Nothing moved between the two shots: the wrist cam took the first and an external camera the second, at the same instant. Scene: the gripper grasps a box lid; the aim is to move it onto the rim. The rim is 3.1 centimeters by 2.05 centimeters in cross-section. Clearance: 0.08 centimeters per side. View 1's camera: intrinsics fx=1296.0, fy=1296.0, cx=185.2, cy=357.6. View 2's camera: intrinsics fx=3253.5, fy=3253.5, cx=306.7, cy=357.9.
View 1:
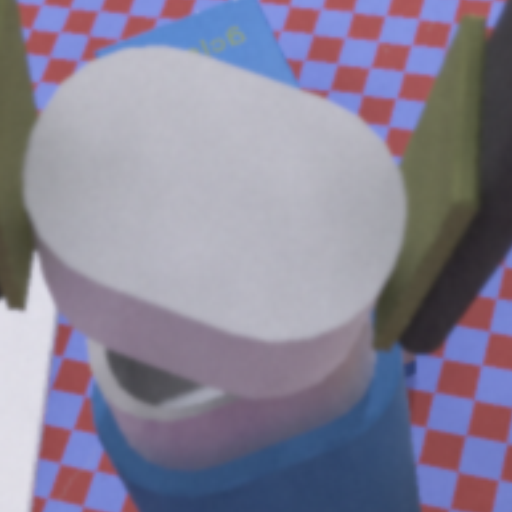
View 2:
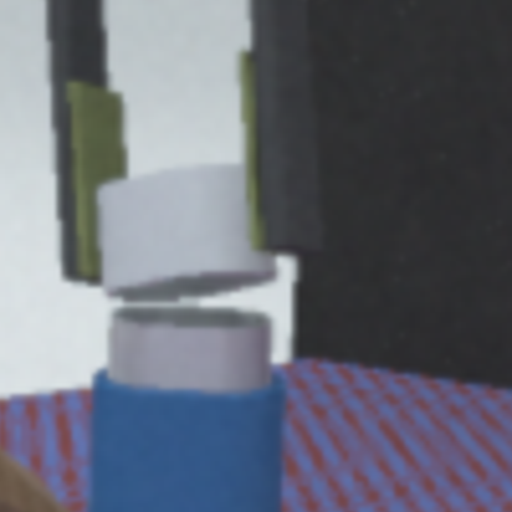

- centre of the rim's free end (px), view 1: [224, 318]
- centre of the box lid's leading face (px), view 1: [205, 266]
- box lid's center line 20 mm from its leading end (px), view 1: [214, 189]
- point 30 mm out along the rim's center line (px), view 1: [164, 136]
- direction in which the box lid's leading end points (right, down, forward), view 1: [-0.02, 0.29, 0.96]
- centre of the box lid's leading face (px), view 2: [190, 287]
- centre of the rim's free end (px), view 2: [191, 316]
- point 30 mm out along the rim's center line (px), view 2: [197, 158]
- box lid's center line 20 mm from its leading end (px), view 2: [184, 182]
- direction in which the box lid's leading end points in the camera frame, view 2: [0.07, 0.99, -0.12]
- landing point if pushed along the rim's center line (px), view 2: [189, 319]
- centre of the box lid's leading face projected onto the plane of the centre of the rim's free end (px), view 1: [216, 297]

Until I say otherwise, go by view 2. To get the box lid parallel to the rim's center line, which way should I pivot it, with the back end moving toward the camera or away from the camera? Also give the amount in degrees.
toward, 19°

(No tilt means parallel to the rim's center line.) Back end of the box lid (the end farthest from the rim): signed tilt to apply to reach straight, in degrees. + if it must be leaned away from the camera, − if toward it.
-19°

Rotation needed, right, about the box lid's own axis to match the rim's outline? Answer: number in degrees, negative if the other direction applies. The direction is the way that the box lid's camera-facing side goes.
40

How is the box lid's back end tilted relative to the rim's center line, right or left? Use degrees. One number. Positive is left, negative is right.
6

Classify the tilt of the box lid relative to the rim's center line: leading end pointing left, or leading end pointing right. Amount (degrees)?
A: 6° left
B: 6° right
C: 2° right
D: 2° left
B

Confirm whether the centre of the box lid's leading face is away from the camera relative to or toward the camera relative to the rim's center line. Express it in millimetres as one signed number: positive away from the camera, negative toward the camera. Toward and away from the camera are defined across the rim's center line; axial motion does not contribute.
-2.9

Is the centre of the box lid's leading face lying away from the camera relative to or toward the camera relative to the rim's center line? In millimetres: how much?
toward, 2.9 mm

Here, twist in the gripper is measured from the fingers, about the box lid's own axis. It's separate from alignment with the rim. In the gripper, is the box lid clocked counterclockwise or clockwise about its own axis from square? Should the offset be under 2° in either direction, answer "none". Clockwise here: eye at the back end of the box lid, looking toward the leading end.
clockwise

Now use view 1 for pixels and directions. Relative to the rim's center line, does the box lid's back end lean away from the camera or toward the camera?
toward

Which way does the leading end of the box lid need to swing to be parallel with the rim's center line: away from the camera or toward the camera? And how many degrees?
toward, 18°
